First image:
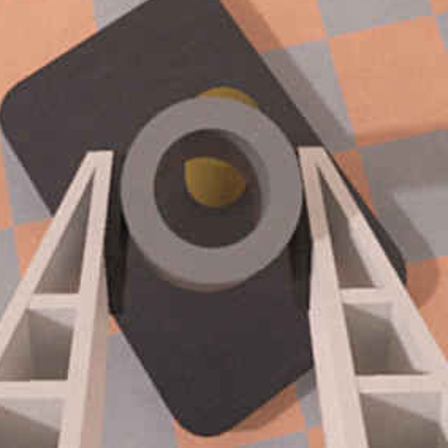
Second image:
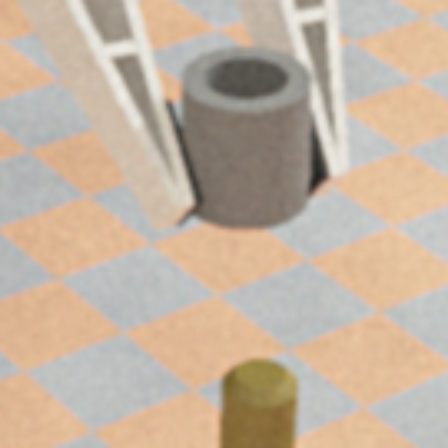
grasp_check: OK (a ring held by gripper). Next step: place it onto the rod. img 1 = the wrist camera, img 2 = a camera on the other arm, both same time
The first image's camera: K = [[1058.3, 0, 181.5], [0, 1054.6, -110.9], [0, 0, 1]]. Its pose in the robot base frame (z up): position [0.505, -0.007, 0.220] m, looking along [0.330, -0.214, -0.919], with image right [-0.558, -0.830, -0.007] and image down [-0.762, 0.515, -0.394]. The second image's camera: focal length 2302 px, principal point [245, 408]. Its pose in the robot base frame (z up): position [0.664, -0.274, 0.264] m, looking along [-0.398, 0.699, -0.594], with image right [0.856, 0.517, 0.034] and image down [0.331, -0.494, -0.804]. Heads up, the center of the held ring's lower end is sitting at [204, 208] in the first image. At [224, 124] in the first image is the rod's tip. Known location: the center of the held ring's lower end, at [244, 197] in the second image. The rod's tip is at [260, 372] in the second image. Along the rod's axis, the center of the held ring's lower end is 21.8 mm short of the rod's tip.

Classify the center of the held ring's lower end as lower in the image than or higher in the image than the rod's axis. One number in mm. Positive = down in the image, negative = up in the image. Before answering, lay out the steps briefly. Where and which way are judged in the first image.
Bottom at [204, 208], rod at [224, 124]
Gap along the axis ≈ 21.8 mm
Pushed straight on, it lands at [202, 226]
Its miss has a component of 102.2 px down in the image
Scale that way ≈ 7.04 px/mm
Offset = 102.2 / 7.04 = 14.5 mm
Final answer: 14.5
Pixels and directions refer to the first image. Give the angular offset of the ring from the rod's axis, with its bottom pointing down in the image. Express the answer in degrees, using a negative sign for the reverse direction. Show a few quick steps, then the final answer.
Bottom at [204, 208]
20 mm back along its center line: [211, 187]
If it were straight, that would be at [207, 187]
The difference has a component of 0.1 px down in the image
At about 9.67 px/mm, that's 0.1 / 9.67 = 0.0 mm
Its tail end leans asin(0.0 / 20) = 0° that way
Final answer: 0
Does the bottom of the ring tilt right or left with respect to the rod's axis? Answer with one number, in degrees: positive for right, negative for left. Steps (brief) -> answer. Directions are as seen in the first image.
Bottom at [204, 208]
20 mm back along its center line: [211, 187]
If it were straight, that would be at [207, 187]
The difference has a component of 4.4 px right
At about 9.42 px/mm, that's 4.4 / 9.42 = 0.5 mm
Its tail end leans asin(0.5 / 20) = 1° that way, so its bottom points left
Final answer: -1
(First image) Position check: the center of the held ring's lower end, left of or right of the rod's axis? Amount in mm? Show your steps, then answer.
Bottom at [204, 208], rod at [224, 124]
Gap along the axis ≈ 21.8 mm
Pushed straight on, it lands at [202, 226]
Its miss has a component of 22.6 px left
Scale that way ≈ 6.89 px/mm
Offset = 22.6 / 6.89 = 3.3 mm
Final answer: left, 3.3 mm
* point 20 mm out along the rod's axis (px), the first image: [228, 95]
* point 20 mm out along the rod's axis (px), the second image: [266, 261]
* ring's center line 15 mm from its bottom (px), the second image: [246, 110]
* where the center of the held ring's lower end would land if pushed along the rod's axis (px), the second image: [240, 317]
